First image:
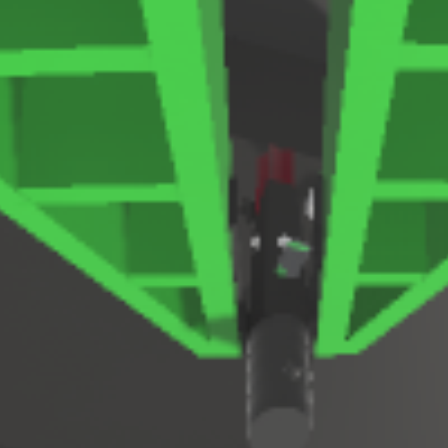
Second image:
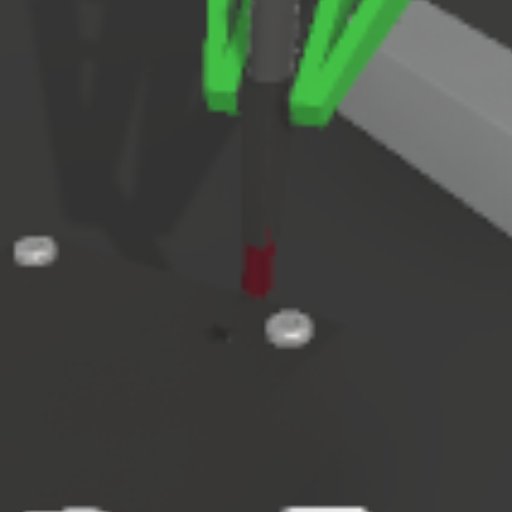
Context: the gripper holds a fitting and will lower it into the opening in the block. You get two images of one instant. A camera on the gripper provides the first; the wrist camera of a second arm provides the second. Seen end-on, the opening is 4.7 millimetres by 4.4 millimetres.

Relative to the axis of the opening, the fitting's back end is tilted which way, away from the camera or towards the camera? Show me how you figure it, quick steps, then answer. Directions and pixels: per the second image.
If it were straight, the fitting would be seen about 58° from end-on
It's seen about 62° from end-on
Its back end leans 62 - 58 = 4° away from the camera, so its tip points towards the camera
Answer: Away
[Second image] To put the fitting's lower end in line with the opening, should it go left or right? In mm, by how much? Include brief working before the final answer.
Tip at (256, 292), opening at (217, 333)
Gap along the axis ≈ 1.3 mm
Pushed straight in, it lands at (257, 300)
Its miss has a component of 41.5 px right
Scale that way ≈ 7.27 px/mm
Offset = 41.5 / 7.27 = 5.7 mm
Answer: Left, 5.7 mm
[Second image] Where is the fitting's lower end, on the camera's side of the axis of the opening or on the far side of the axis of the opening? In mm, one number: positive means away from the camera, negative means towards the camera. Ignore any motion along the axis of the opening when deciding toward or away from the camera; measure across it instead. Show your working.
The second image: tip at (256, 292), opening at (217, 333)
The first image: tip at (276, 157), opening at (252, 211)
Let g be the gap along the axis, d the offset away from the second image's camera, and s the offset to the right in the second image
s ≈ 5.7 mm
In the second image it looks 5.4 mm out along the axis: 0.84 g + 0.55 d - 0.01 s = 5.4
In the first image it looks -6.4 mm out along the axis: 0.64 g - 0.7 d - 0.31 s = -6.4
Solving: g = 1.4 mm, d = 7.9 mm
Answer: 7.9
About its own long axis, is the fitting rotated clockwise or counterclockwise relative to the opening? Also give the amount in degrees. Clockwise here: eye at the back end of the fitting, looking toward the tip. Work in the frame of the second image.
Hard to tell from this view: somewhere between 23 degrees clockwise and 14 degrees counterclockwise. A closer look or another angle would help.
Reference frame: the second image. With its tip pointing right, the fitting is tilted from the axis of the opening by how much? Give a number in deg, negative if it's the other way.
-5
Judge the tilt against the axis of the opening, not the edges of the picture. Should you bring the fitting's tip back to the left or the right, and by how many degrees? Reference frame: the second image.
The right, 5°
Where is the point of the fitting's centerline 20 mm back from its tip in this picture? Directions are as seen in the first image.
(277, 262)
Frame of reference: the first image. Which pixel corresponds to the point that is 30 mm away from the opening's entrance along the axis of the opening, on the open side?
(230, 395)
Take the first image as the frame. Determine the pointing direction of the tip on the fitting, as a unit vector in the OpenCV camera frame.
[-0.03, -0.72, 0.69]
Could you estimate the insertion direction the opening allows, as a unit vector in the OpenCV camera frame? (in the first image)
[0.04, -0.78, 0.63]
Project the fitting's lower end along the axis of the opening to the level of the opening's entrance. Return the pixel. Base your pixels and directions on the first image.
(276, 150)
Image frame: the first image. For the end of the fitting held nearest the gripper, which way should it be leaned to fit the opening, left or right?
left
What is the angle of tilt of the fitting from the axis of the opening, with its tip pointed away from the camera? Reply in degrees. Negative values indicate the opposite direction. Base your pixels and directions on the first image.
5
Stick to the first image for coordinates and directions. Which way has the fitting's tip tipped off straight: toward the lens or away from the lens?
Away from the lens, by 5°.
